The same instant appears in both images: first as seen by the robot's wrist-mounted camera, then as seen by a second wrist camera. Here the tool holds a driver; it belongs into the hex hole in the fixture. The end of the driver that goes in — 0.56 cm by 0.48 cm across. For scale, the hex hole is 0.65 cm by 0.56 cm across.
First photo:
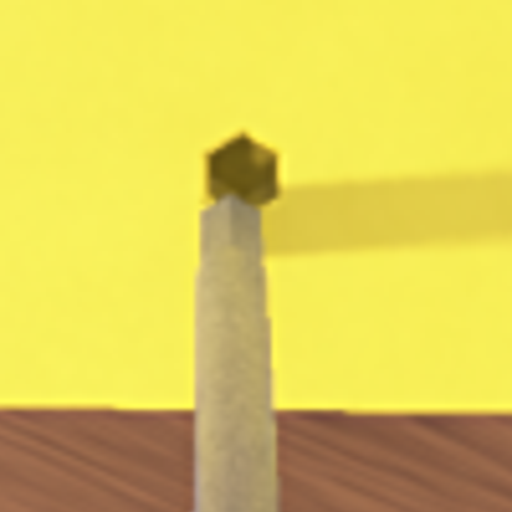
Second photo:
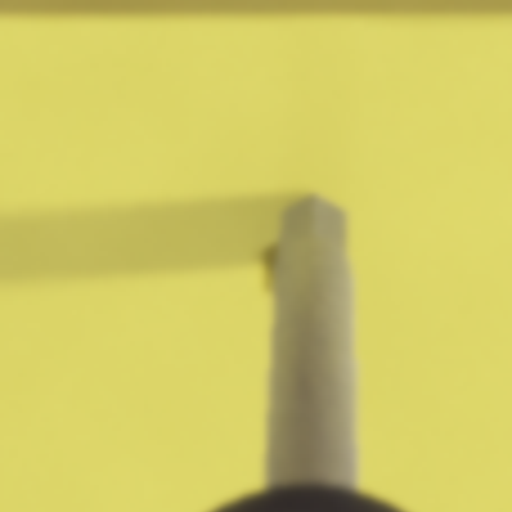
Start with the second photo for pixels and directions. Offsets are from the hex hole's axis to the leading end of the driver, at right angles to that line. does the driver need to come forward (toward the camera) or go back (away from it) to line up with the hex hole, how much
back, 3.7 mm
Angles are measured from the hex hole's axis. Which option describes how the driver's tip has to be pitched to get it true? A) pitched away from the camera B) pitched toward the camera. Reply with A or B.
B
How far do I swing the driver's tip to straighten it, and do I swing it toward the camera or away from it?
8°, toward the camera
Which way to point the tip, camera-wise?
Toward the camera.
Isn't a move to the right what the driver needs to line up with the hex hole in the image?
No
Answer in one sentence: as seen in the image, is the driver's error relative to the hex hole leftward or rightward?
Its error is rightward.
